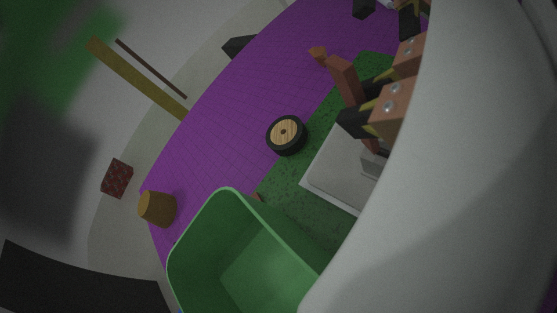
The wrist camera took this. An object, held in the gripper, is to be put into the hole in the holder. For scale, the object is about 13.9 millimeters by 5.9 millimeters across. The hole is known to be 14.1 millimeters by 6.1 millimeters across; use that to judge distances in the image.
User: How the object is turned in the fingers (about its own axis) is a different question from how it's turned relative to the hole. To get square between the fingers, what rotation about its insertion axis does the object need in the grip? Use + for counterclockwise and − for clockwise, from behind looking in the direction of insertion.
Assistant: 26°
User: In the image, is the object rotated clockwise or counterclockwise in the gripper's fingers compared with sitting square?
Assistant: clockwise
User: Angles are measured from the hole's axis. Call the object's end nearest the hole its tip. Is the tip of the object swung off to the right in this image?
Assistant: Yes.
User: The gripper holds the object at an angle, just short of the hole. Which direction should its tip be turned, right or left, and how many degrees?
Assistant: Left, 4 degrees
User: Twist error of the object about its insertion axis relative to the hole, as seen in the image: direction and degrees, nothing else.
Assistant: clockwise 26°
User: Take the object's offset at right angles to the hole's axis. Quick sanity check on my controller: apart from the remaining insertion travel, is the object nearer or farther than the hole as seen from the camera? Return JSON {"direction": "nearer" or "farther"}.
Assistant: {"direction": "farther"}
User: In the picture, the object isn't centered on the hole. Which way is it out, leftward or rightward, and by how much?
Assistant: Leftward, 7 mm
